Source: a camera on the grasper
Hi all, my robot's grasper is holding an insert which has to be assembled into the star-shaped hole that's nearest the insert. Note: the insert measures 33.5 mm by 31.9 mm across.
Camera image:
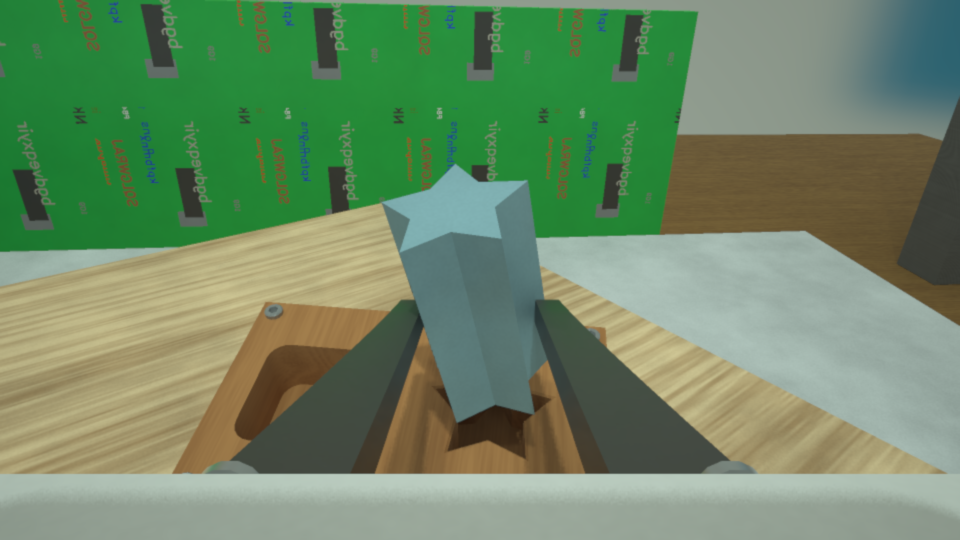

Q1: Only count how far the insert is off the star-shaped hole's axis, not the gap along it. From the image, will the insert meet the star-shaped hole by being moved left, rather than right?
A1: Yes

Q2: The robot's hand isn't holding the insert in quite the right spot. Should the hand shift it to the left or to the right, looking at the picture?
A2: It should shift it to the left.

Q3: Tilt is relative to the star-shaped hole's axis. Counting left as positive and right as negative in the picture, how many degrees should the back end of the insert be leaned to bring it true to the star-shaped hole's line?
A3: -10°

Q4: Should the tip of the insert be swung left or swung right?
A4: It should be swung left.

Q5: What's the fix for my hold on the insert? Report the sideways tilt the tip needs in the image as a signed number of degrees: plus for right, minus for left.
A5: -10°

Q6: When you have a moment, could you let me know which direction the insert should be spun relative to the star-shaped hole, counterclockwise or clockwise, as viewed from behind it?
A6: Clockwise

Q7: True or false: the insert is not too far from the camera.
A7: True

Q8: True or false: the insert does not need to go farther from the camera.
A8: False
